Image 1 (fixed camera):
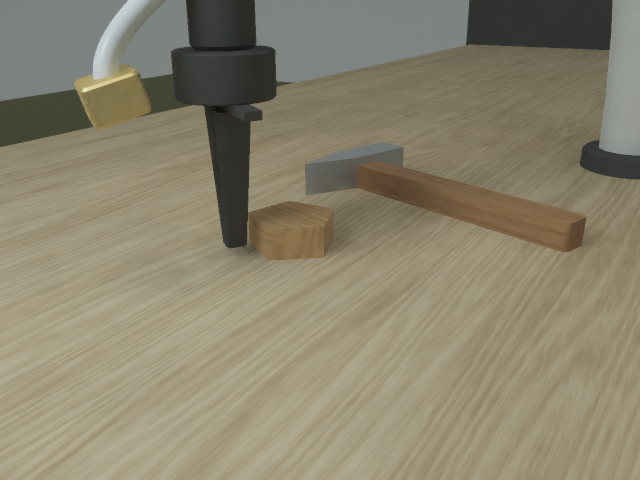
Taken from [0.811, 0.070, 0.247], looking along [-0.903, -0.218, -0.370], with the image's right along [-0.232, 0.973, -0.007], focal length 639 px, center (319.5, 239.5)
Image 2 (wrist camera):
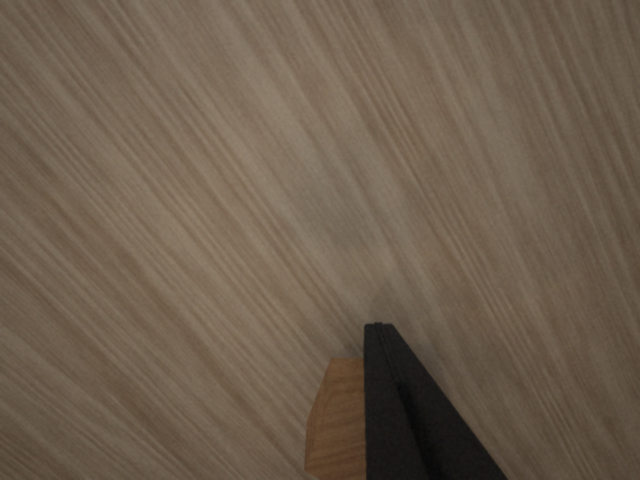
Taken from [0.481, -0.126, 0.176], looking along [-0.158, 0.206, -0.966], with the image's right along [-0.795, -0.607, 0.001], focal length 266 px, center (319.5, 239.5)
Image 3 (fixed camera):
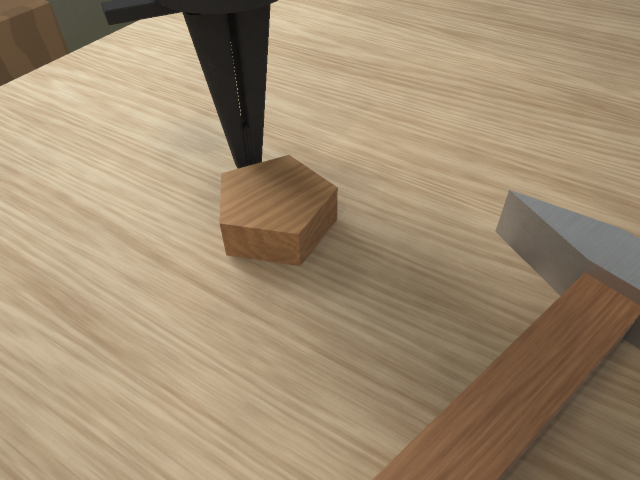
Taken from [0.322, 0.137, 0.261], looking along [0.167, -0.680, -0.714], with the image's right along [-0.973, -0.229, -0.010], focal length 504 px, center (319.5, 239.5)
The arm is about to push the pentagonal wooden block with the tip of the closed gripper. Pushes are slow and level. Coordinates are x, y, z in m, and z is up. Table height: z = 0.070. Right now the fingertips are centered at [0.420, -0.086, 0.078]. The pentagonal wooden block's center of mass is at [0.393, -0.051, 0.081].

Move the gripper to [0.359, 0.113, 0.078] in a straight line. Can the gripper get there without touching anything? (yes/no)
no
